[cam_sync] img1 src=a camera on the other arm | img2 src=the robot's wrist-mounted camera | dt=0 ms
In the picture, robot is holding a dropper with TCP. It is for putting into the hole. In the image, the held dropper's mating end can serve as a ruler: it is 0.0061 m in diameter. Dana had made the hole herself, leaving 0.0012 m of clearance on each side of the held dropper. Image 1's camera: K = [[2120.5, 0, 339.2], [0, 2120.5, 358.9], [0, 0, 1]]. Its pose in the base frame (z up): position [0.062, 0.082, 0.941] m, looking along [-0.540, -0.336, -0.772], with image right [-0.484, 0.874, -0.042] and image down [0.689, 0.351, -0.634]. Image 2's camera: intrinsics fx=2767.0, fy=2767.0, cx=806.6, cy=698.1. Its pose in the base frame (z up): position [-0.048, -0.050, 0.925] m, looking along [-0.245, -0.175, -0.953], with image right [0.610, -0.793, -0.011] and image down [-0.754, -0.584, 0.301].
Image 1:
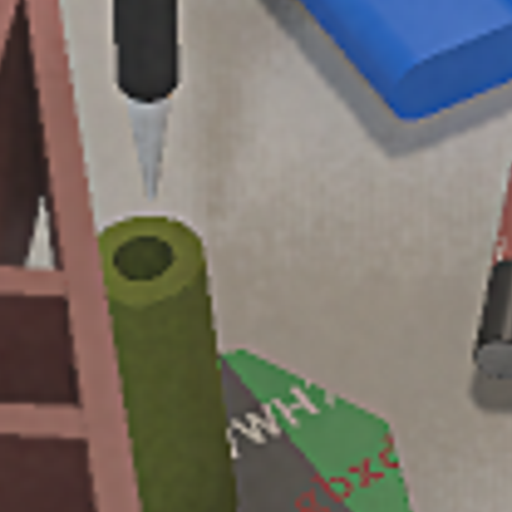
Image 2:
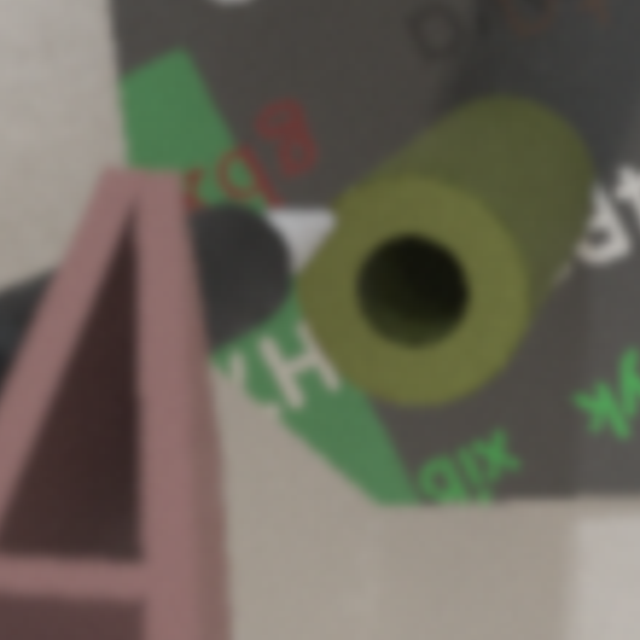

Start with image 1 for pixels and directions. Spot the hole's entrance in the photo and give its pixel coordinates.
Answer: (143, 258)
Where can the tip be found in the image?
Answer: (151, 197)
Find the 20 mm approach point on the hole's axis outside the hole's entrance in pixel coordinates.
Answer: (126, 156)
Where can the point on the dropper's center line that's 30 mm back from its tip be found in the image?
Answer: (145, 20)
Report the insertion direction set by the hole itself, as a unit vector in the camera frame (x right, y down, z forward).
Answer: [0.04, 0.63, 0.77]
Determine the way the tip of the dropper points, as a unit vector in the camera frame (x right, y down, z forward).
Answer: [-0.05, 0.64, 0.77]
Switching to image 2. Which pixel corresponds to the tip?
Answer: (324, 221)
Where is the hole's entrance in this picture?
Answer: (412, 291)
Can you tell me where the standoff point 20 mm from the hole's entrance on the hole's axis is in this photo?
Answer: (368, 340)
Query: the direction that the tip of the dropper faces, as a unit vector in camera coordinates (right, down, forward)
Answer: [0.10, -0.29, 0.95]
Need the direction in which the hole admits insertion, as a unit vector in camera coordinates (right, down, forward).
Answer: [0.01, -0.30, 0.95]
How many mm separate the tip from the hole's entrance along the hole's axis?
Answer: 19.5 mm
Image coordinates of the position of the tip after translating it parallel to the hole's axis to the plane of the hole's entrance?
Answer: (372, 184)
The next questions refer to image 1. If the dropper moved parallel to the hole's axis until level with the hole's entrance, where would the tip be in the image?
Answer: (167, 297)
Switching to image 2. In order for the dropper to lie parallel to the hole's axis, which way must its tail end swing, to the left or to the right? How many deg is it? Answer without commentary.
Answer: right, 5 degrees
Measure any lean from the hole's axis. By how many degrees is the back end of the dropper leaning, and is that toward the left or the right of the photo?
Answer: 5°, toward the left.
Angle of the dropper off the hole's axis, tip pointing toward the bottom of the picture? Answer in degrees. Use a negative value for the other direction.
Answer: 0
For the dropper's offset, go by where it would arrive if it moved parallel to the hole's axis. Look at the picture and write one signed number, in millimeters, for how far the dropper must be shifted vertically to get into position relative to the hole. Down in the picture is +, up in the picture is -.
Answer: +7.7 mm
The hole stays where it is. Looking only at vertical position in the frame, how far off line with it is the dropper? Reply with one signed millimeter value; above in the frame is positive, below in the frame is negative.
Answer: +7.7 mm
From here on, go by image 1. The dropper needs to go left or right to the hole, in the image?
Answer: Left
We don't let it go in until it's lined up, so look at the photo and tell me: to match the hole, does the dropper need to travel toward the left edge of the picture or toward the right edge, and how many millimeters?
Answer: Toward the left edge, 2.3 mm
